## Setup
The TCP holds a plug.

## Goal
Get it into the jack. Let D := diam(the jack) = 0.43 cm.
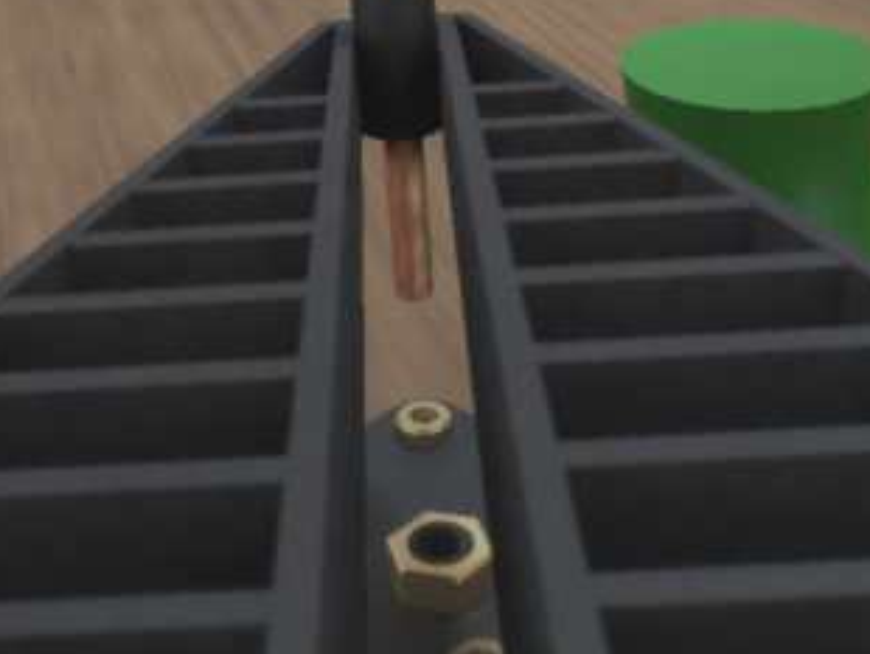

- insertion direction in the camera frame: [0.07, 0.93, 0.37]
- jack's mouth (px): (440, 543)
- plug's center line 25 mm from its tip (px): (397, 59)

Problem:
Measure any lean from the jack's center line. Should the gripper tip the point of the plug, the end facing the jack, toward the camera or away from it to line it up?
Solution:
Away from it

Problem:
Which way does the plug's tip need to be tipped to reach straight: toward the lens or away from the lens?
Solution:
Away from the lens, by 5°.

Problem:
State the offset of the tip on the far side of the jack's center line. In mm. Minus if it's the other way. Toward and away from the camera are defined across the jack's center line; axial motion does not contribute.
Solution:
+21

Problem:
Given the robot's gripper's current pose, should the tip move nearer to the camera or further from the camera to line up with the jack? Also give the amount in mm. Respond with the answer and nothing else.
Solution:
nearer, 21 mm
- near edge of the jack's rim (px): (441, 558)
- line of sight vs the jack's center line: 51 degrees

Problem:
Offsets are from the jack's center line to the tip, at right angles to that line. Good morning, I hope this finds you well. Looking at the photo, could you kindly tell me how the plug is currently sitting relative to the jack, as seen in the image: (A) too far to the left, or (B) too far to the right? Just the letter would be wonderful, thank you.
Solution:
A

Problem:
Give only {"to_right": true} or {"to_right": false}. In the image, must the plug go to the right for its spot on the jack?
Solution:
{"to_right": true}
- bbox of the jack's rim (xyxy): [417, 528, 463, 558]
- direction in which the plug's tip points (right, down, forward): [0.08, 0.96, 0.28]
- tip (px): (414, 295)
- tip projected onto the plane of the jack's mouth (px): (421, 414)
